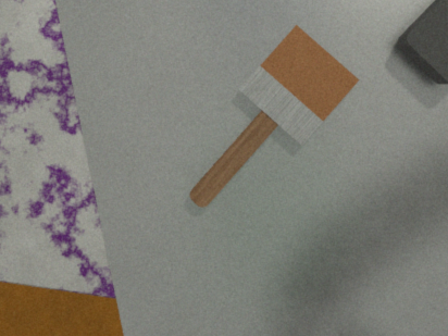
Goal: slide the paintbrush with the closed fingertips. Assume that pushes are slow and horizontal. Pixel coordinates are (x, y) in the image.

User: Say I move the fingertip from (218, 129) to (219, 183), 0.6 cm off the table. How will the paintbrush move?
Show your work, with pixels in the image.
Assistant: In the image, it goes mostly down.
The center of mass is at (278, 108).
The push's line passes left of the center of mass.
Pushing down, left of the center of mass, turns it counterclockwise.
Answer: It slides, and turns counterclockwise by about 15° (seen from above).
